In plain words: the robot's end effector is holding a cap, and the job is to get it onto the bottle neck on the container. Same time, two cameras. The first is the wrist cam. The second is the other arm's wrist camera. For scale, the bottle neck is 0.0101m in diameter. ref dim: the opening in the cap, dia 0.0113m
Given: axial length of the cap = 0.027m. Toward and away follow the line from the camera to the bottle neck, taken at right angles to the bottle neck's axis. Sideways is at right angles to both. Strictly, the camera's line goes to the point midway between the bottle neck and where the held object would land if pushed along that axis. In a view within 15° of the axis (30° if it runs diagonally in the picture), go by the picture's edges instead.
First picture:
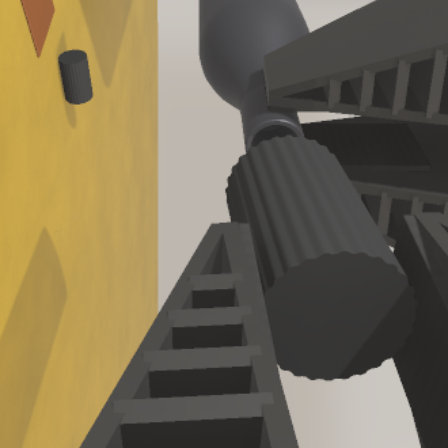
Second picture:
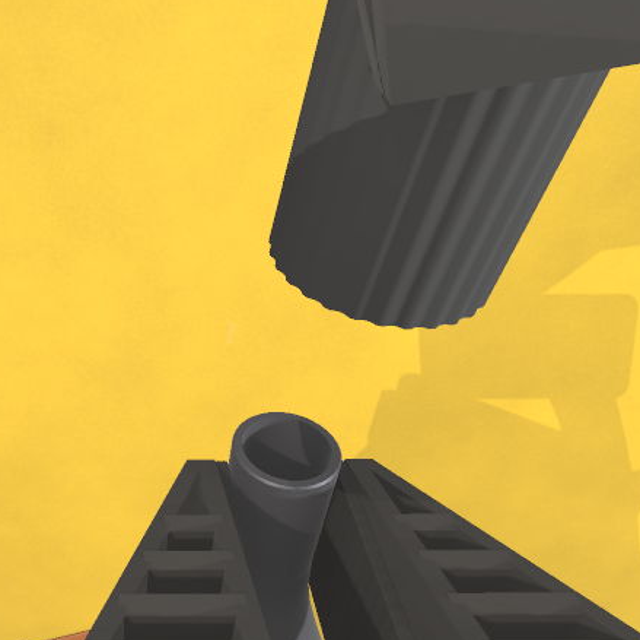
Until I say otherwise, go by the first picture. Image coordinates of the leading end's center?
(284, 189)
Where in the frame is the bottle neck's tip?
(275, 146)
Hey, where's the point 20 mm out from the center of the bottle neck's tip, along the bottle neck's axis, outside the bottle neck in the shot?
(289, 213)
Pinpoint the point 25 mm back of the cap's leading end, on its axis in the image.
(330, 305)
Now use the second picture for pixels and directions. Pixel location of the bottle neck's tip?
(286, 447)
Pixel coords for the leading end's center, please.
(376, 259)
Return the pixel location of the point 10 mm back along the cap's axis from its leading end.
(422, 136)
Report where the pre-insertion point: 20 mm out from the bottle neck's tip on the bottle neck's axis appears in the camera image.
(329, 262)
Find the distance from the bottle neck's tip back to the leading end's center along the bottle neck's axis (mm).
19.7 mm
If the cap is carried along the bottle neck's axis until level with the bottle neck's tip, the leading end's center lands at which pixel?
(325, 440)
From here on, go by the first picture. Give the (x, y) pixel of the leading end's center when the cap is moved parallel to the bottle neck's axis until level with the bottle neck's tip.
(271, 126)
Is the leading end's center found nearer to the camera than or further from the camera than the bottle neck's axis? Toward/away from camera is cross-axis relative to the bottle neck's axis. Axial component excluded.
nearer
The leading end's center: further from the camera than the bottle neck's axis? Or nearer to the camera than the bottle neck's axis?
nearer
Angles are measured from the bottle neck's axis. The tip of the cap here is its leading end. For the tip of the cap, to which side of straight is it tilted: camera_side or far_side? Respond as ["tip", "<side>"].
["tip", "far_side"]
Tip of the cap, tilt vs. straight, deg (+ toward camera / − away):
-1.8°
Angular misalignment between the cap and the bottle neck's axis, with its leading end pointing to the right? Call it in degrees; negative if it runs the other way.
-4.9
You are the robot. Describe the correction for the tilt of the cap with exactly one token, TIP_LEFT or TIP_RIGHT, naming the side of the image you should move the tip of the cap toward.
TIP_RIGHT
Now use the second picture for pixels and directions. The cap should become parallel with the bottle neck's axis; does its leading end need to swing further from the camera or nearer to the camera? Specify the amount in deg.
nearer, 3.0°
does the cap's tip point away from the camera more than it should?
yes
